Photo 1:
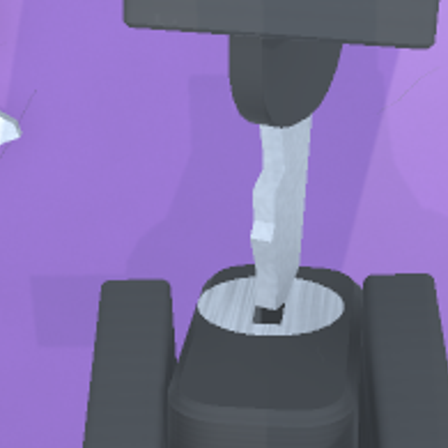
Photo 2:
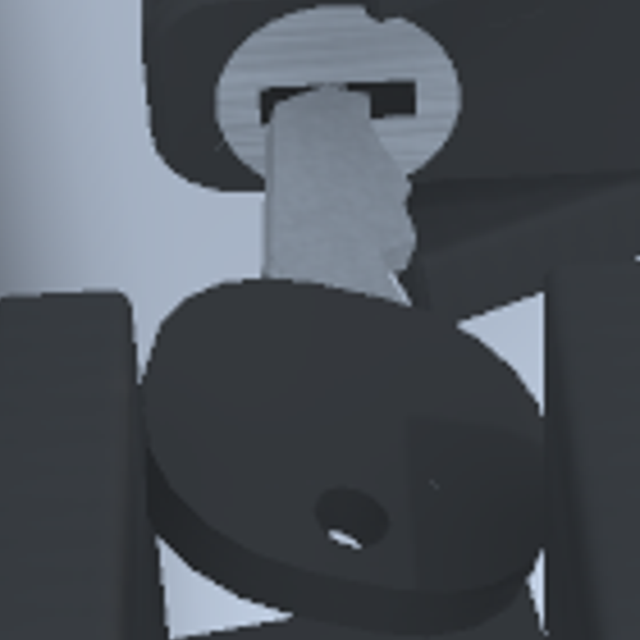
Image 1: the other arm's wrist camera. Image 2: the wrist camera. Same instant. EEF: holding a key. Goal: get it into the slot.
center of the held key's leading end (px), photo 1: (270, 303)
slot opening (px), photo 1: (270, 304)
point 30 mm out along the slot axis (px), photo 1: (274, 15)
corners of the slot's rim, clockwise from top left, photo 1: (260, 285), (288, 287), (281, 325), (251, 323)
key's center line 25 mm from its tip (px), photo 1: (289, 63)
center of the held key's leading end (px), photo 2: (342, 104)
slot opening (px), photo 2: (337, 101)
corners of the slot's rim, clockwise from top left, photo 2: (257, 87), (415, 78), (417, 115), (260, 124)
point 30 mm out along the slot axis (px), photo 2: (360, 462)
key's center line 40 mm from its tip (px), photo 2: (343, 581)
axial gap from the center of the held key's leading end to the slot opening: 0 mm
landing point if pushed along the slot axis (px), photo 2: (342, 101)
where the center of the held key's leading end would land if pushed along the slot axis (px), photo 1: (270, 306)
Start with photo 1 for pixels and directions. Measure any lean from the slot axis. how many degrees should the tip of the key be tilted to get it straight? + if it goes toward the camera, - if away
-2°
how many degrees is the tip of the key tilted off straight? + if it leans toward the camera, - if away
+2°
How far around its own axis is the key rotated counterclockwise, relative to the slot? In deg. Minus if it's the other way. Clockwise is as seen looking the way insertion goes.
-18
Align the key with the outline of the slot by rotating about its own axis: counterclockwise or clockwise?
counterclockwise
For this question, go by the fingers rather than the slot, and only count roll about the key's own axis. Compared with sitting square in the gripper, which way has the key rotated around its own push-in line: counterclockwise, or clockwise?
It has rotated clockwise, by 18 degrees.
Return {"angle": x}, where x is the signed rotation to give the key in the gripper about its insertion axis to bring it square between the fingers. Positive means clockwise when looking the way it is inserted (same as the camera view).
{"angle": -18}
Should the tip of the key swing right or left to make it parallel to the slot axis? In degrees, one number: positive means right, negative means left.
3
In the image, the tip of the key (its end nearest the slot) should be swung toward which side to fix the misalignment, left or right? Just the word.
right
